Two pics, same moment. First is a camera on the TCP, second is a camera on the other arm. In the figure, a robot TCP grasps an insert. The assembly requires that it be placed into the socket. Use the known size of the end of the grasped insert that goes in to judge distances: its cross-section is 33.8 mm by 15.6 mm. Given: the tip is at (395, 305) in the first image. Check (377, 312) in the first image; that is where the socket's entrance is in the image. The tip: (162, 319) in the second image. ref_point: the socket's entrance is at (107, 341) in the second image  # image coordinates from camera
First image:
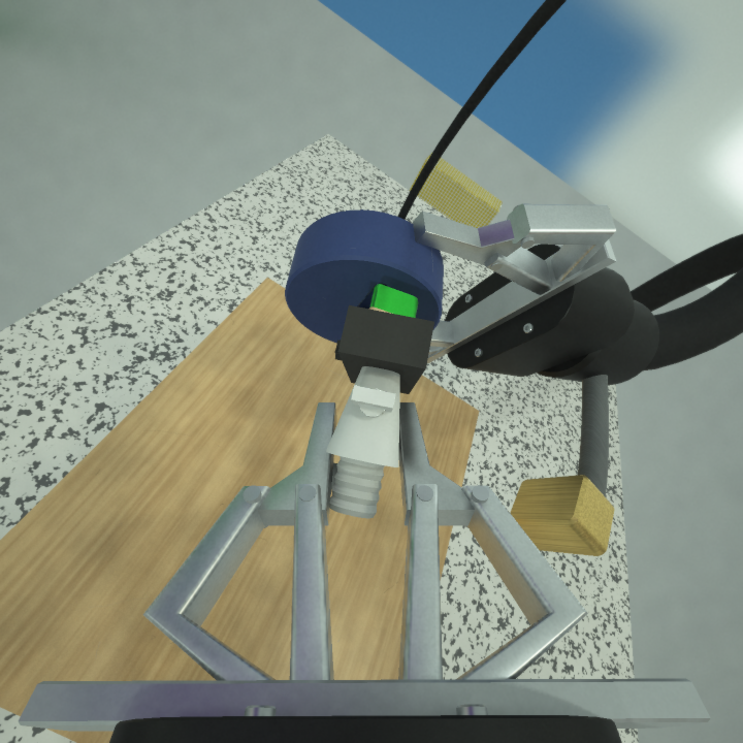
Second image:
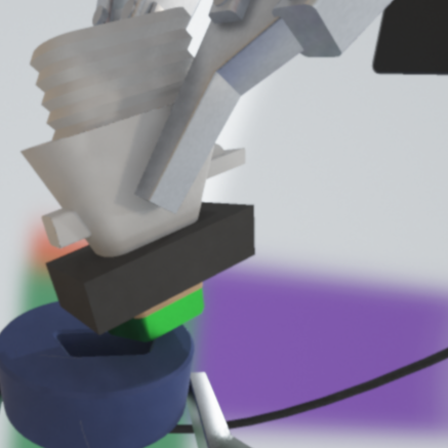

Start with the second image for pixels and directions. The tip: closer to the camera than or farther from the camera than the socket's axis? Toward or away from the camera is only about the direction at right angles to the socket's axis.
Farther

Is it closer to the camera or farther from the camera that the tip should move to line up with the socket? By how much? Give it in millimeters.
3.7 mm closer
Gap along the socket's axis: 7.0 mm
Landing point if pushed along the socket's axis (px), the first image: (397, 290)
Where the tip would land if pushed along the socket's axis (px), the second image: (160, 338)
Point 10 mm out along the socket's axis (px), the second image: (108, 313)
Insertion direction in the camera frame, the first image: [0.12, -0.91, 0.40]

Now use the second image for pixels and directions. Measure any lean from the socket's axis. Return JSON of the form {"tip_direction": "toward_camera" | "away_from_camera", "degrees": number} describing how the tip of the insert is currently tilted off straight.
{"tip_direction": "away_from_camera", "degrees": 3.8}

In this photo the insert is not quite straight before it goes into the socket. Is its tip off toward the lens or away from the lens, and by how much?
Away from the lens, 3.8°
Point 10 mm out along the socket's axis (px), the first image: (374, 332)

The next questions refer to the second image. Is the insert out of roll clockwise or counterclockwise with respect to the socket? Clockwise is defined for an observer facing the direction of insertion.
Counterclockwise
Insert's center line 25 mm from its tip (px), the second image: (148, 243)

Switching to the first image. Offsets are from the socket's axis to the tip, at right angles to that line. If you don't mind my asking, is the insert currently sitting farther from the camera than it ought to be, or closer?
closer

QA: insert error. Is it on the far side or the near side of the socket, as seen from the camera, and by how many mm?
Near side, 16.2 mm
